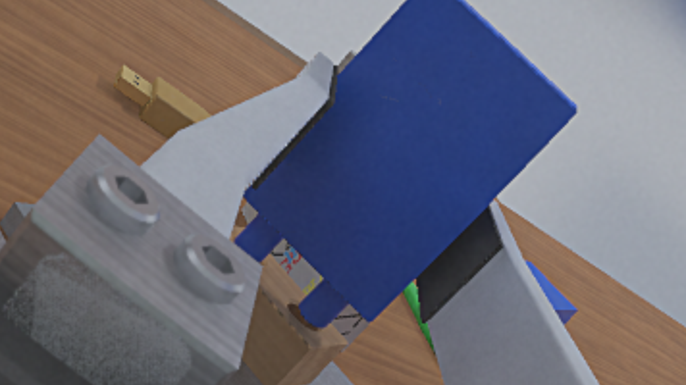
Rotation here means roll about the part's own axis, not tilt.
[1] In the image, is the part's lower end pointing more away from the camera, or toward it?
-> Away
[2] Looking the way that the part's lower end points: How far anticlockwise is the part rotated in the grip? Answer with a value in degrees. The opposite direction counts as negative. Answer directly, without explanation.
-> -19
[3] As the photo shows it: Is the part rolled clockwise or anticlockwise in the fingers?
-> Clockwise
